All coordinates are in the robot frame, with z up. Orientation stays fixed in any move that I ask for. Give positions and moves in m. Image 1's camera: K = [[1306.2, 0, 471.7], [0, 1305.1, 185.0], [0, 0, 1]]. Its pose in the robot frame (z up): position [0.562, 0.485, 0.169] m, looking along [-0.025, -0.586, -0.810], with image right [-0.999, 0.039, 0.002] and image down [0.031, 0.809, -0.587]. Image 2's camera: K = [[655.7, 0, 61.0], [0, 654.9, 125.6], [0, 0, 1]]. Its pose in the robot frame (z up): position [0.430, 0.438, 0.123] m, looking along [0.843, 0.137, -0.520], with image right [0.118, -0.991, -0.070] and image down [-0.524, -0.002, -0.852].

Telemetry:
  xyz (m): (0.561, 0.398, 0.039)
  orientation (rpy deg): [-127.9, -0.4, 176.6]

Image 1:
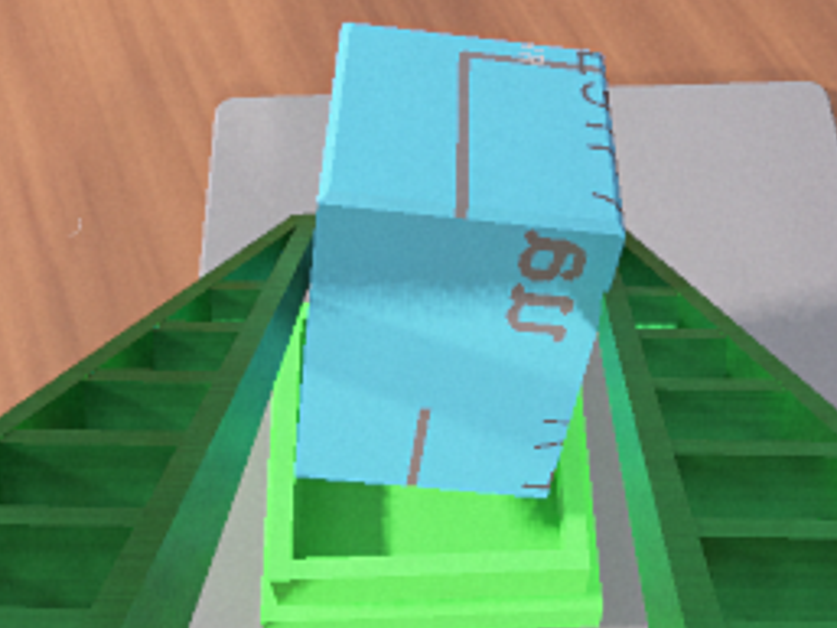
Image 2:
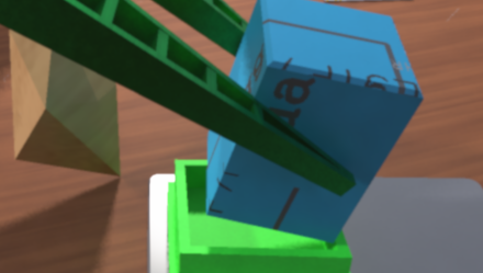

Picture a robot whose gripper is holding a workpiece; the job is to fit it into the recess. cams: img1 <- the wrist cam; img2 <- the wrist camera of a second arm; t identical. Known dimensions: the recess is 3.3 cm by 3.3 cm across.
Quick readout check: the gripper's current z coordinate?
0.039 m

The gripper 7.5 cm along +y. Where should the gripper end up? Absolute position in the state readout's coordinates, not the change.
(0.561, 0.473, 0.039)

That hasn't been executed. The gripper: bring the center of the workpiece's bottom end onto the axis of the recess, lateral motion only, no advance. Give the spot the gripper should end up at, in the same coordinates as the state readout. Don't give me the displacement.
(0.561, 0.400, 0.039)
